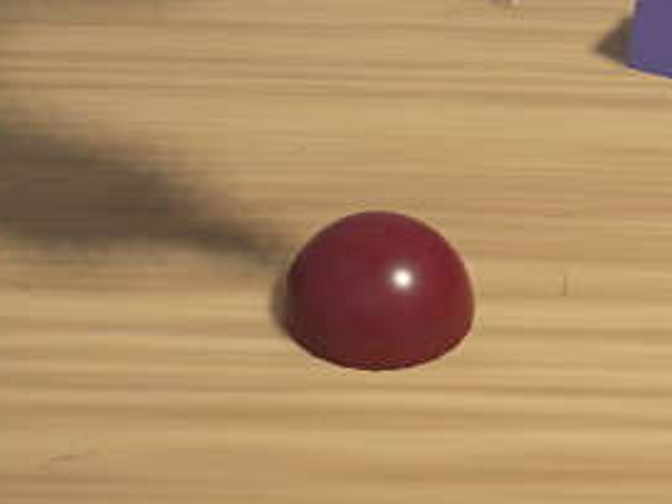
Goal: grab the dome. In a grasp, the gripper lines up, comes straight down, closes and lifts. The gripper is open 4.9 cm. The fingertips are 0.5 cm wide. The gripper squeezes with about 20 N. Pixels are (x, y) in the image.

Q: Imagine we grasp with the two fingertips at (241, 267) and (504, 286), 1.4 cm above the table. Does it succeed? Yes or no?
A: No
